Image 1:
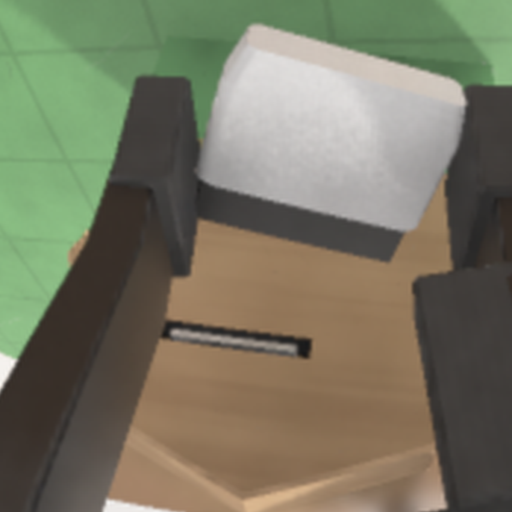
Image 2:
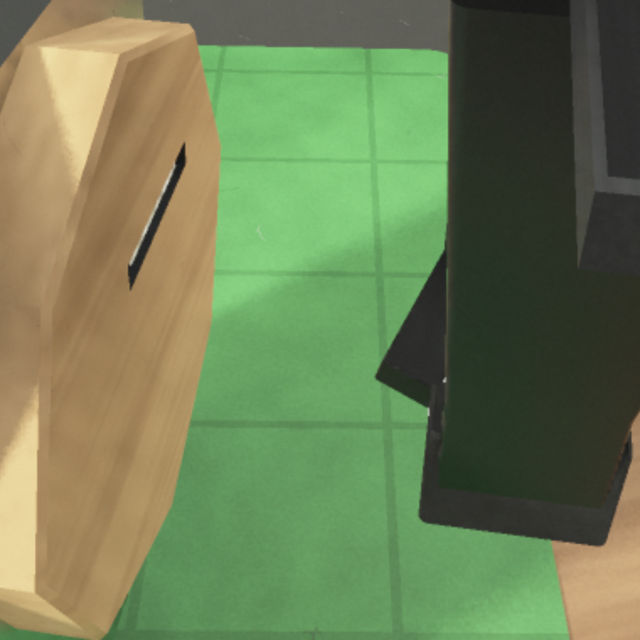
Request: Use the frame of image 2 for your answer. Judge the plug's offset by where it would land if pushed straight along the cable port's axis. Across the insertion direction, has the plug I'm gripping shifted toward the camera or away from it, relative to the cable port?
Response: It has shifted toward the camera.
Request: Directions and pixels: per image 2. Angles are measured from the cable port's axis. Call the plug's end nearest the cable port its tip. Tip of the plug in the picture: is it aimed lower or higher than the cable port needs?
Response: higher
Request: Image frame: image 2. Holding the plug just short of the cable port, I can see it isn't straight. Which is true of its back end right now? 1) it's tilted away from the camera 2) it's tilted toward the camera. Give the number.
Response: 2
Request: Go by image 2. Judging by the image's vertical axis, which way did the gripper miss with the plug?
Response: Down
